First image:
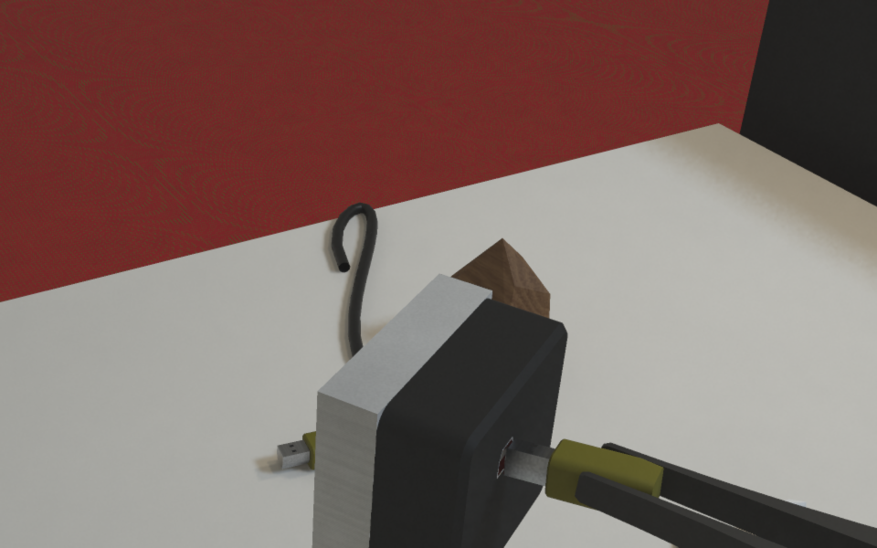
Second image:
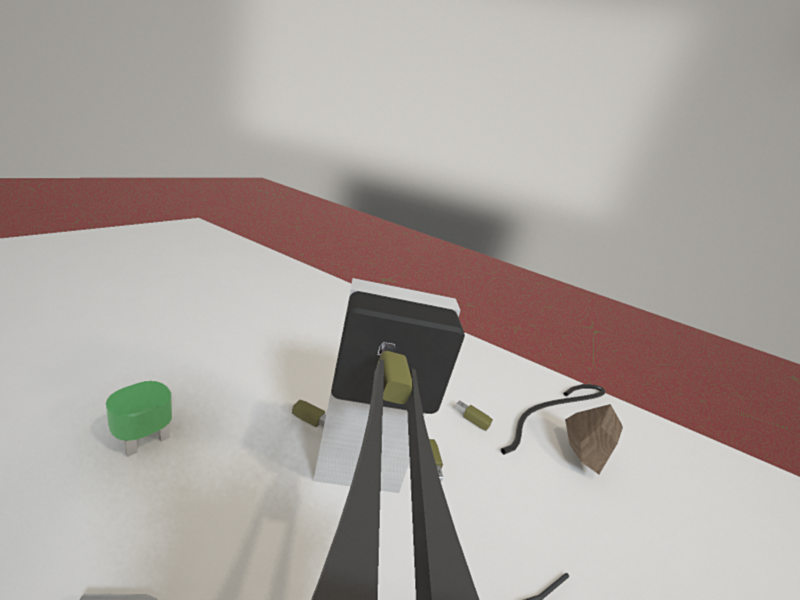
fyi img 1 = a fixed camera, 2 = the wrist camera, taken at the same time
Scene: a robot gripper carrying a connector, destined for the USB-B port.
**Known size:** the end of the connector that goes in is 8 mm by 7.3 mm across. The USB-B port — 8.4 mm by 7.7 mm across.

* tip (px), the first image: (509, 455)
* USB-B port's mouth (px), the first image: (505, 456)
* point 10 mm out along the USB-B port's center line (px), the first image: (541, 469)
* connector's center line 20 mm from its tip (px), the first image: (584, 474)
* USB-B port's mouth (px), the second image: (387, 349)
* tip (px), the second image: (389, 351)
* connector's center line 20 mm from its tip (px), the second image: (393, 370)
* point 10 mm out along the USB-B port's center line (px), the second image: (387, 359)
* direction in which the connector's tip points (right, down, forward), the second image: [-0.10, -0.36, 0.93]
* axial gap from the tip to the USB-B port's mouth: 0.6 mm
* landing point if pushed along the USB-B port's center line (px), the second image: (389, 350)
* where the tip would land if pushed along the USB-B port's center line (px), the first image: (507, 454)
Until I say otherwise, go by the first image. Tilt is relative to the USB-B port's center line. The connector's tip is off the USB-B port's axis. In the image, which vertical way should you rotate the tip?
Up
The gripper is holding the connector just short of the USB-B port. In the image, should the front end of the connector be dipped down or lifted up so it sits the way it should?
up
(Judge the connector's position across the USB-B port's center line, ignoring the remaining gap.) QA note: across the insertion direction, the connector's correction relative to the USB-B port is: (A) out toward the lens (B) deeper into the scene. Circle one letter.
A
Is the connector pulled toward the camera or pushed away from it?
pushed
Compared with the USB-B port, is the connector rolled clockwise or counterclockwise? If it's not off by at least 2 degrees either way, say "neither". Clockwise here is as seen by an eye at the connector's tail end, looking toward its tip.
clockwise
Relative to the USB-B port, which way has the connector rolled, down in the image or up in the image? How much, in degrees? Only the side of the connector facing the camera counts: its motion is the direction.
7.0 degrees up
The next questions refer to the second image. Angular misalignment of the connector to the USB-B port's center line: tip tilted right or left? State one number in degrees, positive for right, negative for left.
-4.6
